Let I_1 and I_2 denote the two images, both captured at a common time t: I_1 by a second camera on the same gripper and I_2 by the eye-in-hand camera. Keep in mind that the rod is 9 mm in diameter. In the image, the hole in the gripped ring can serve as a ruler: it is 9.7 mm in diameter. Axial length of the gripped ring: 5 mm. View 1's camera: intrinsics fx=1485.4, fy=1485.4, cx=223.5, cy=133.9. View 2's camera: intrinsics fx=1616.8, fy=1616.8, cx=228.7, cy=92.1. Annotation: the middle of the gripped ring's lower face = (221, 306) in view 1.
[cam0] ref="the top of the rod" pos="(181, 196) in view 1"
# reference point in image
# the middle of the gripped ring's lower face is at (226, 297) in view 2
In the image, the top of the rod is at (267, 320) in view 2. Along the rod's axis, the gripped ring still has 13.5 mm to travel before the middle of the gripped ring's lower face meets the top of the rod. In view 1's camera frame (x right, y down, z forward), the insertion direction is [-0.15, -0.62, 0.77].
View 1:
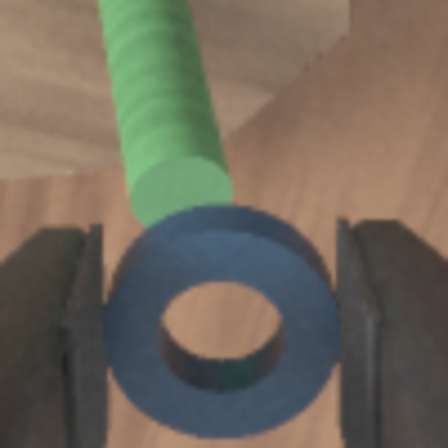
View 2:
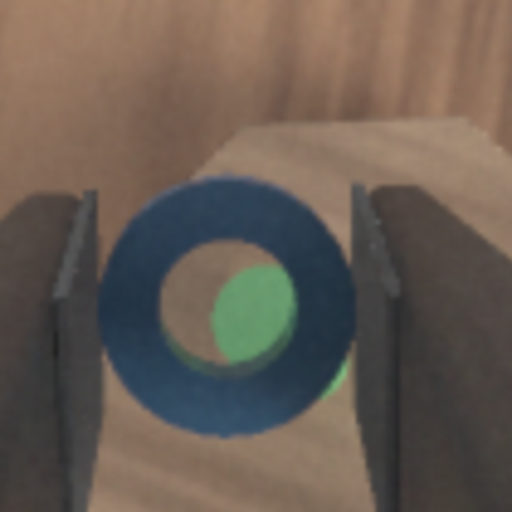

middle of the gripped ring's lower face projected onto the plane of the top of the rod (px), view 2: (248, 318)
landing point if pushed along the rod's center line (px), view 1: (198, 196)
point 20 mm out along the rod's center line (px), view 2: (235, 287)
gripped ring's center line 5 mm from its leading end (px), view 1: (221, 337)
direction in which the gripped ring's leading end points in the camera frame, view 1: [0.01, -0.37, 0.93]
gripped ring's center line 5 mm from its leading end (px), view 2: (227, 309)
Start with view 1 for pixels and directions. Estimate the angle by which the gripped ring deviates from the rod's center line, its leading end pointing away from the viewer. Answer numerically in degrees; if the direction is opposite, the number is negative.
17.9
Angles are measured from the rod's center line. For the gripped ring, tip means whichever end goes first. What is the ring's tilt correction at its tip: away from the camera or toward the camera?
The tip needs 17.9° toward the camera.
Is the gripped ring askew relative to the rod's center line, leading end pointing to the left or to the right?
right
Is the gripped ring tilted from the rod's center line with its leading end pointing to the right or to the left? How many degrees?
6.2 degrees right
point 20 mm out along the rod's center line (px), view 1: (214, 366)
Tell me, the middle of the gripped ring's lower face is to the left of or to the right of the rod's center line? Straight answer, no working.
right
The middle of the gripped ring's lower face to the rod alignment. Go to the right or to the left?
left
